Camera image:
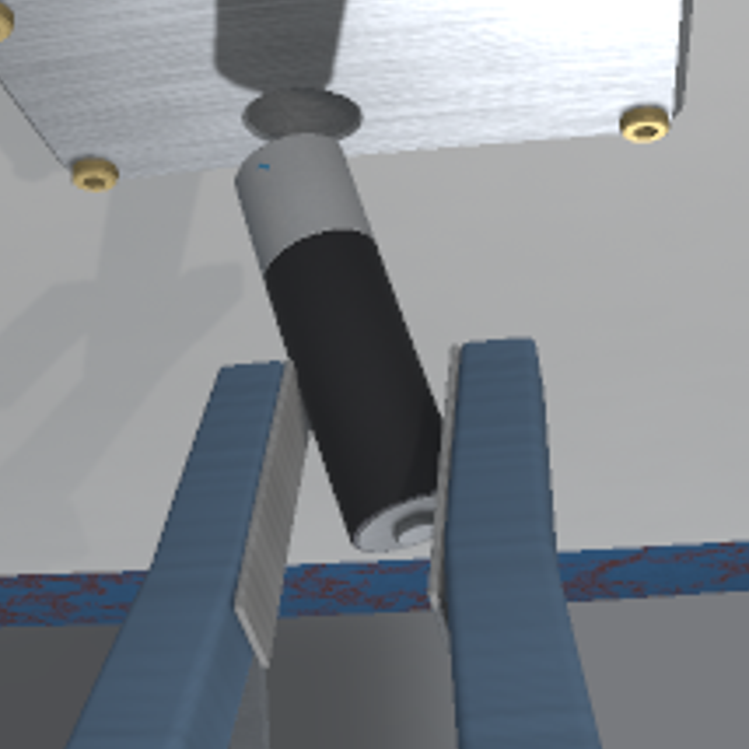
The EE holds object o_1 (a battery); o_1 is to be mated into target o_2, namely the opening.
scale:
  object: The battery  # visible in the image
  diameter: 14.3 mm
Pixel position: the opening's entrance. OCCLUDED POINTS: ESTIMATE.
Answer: (302, 118)
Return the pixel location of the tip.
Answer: (289, 169)
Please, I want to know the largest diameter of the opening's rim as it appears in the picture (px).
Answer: 111 px
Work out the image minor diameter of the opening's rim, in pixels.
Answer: 54 px
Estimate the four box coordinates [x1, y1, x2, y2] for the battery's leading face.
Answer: [234, 131, 343, 205]
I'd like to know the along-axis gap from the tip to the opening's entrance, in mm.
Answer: 9.5 mm
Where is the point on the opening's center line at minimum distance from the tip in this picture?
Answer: (301, 184)
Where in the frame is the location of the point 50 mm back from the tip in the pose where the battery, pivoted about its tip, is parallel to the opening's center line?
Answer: (292, 568)
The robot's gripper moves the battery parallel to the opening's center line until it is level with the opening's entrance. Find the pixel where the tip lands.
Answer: (290, 102)
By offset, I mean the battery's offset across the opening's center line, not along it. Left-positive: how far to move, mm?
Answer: -1.6 mm
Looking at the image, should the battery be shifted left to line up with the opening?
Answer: No
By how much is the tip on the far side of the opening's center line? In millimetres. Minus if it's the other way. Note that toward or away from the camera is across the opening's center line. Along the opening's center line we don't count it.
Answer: -4.3
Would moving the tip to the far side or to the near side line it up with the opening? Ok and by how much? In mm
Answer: far side, 4.3 mm
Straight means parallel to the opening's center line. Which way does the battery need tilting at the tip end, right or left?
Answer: Right
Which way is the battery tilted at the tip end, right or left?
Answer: Left
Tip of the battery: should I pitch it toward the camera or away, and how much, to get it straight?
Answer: Toward, 10.8°
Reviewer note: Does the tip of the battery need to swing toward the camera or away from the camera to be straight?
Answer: The tip needs to swing 10.8° toward the camera.
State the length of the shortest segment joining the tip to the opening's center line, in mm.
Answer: 4.5 mm
